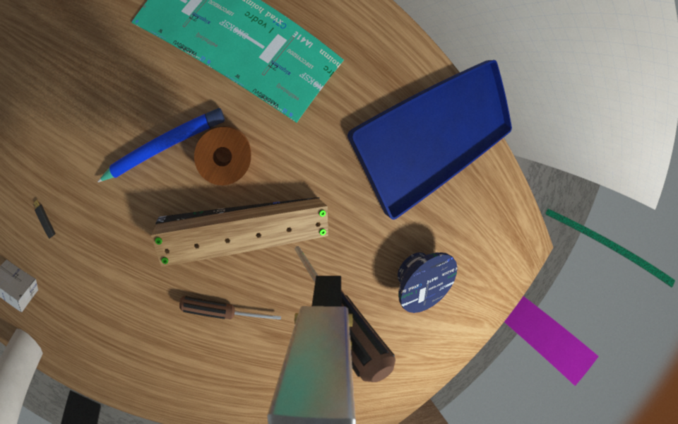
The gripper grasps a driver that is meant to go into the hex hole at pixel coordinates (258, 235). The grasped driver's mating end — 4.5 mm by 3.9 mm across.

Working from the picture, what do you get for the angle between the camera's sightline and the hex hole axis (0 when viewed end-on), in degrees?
27°
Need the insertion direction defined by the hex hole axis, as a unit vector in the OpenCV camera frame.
[-0.43, -0.35, 0.83]
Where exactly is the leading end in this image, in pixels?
[297, 248]
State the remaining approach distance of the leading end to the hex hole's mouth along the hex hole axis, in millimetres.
32.2 mm
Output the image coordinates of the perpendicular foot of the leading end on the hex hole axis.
[265, 254]
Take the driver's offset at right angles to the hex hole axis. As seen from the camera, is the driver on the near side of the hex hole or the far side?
far
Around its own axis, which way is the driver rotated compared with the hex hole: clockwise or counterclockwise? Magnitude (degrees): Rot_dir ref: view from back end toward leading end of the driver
Can't tell exactly from this view: probably between 17° clockwise and 31° counterclockwise. A closer look or another angle would help.
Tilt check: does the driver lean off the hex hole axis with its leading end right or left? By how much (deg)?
0°
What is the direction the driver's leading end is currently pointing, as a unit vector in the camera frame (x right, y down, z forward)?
[-0.43, -0.35, 0.83]
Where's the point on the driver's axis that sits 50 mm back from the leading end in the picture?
[322, 288]
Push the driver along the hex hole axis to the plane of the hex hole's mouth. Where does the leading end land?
[286, 230]
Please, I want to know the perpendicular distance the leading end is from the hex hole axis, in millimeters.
24.2 mm
